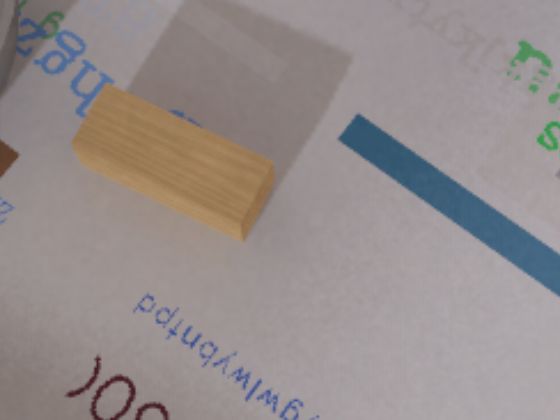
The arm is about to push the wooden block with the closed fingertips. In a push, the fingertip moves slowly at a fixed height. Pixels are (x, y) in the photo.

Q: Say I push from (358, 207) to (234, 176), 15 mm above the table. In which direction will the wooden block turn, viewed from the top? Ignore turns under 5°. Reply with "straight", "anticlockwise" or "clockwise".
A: straight
